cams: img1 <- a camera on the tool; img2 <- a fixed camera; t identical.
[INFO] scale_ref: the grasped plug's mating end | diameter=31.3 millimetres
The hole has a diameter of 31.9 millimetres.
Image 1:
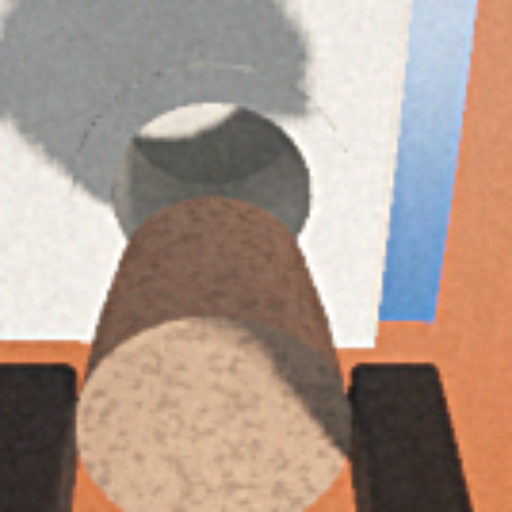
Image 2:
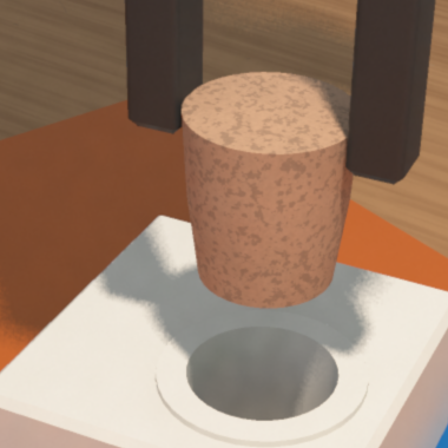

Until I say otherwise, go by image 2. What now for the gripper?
It's lined up and straight, so slide it straight in.
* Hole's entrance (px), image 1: (211, 195)
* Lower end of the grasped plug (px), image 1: (212, 281)
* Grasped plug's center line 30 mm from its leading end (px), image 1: (213, 408)
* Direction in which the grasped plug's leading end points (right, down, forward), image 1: [0.00, -0.58, 0.81]
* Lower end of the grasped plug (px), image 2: (265, 269)
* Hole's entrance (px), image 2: (262, 371)
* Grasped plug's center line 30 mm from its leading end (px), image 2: (270, 135)
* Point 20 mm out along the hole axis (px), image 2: (265, 292)
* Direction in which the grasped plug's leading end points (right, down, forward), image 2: [-0.04, 0.84, 0.54]
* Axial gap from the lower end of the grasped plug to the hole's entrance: 25.8 mm
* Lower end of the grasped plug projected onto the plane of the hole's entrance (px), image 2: (262, 372)
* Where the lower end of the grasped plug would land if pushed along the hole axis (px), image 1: (211, 196)
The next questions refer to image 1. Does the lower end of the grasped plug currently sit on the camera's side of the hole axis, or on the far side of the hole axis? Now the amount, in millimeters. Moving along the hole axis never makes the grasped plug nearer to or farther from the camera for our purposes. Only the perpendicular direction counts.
Far side, 0.2 mm
